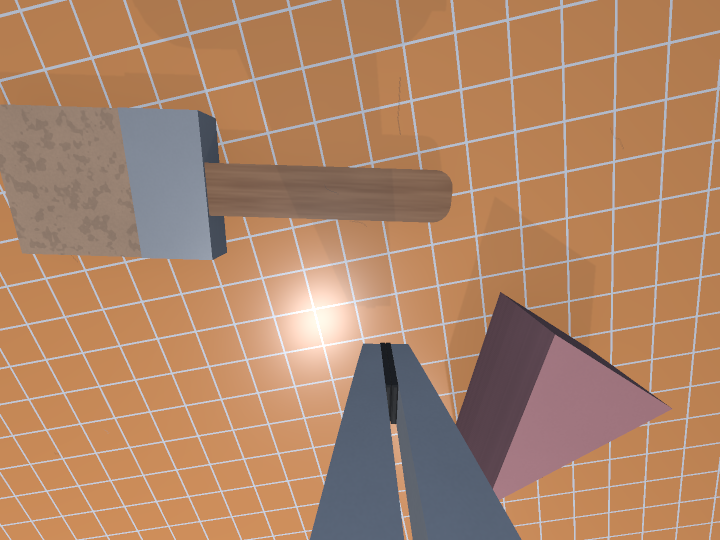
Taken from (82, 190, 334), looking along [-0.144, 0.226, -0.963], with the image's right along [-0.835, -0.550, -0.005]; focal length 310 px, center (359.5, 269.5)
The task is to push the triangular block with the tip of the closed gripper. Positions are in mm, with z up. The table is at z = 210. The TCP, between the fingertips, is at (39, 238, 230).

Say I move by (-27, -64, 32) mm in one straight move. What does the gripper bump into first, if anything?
Nothing

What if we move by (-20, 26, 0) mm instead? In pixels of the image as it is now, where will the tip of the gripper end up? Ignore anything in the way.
(388, 429)
